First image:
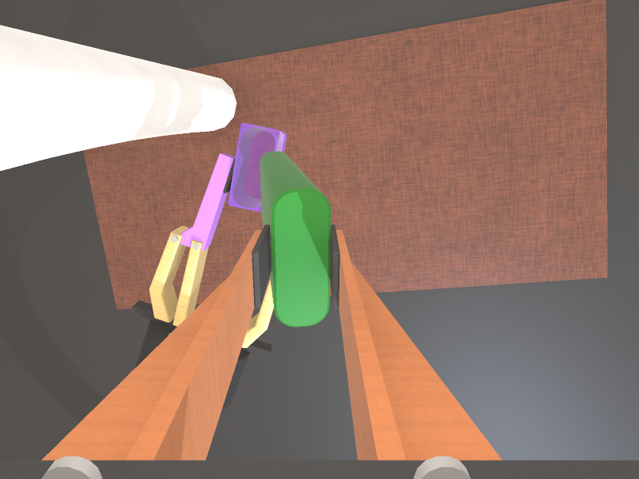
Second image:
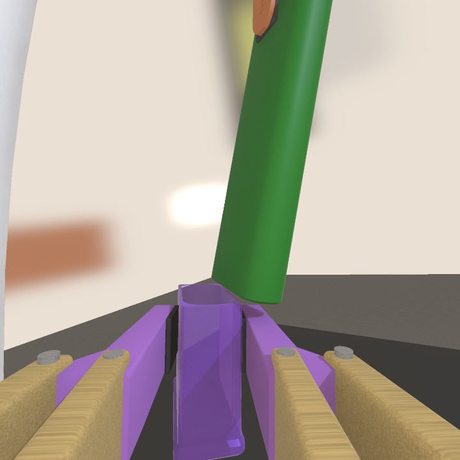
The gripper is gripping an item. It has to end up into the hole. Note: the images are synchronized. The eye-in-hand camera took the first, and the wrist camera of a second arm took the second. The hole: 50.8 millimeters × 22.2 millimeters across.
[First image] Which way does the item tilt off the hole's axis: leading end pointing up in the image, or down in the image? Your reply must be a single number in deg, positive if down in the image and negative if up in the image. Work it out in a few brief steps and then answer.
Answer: Leading end at (275, 188)
50 mm back along its center line: (281, 205)
If it were straight, that would be at (267, 197)
The difference has a component of 8.1 px down in the image
At about 1.92 px/mm, that's 8.1 / 1.92 = 4.2 mm
Its tail end leans asin(4.2 / 50) = 5° that way, so its leading end points up in the image
So: -5
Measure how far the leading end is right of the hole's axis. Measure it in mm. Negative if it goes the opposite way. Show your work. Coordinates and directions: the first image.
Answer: Leading end at (275, 188), hole at (253, 168)
Gap along the axis ≈ 2.8 mm
Pushed straight in, it lands at (276, 188)
Its miss has a component of 22.1 px right
Scale that way ≈ 1.57 px/mm
Offset = 22.1 / 1.57 = 14.1 mm
So: +14.1
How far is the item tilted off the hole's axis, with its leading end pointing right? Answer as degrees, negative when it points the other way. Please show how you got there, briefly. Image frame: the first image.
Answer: Leading end at (275, 188)
50 mm back along its center line: (281, 205)
If it were straight, that would be at (267, 197)
The difference has a component of 13.7 px right
At about 1.93 px/mm, that's 13.7 / 1.93 = 7.1 mm
Its tail end leans asin(7.1 / 50) = 8° that way, so its leading end points left
So: -8
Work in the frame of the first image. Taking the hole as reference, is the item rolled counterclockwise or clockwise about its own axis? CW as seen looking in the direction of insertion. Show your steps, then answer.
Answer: Across its leading end, its midline runs from (262, 189) to (289, 188)
Matched to the hole, that would run from (262, 186) to (288, 191)
So it's rolled about 12° counterclockwise
So: Counterclockwise
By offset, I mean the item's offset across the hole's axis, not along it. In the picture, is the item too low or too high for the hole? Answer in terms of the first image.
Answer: It's too low in the picture.
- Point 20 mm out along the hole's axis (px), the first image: (248, 170)
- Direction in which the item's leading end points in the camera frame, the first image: [-0.16, -0.28, 0.95]
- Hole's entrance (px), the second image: (204, 292)
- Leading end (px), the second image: (241, 289)
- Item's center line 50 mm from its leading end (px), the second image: (260, 185)
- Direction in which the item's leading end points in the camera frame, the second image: [-0.17, 0.98, -0.03]
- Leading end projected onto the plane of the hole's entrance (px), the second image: (241, 295)
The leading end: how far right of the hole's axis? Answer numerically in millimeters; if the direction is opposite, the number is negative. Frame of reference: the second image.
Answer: +17.9
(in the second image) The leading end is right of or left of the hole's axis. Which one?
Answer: Right
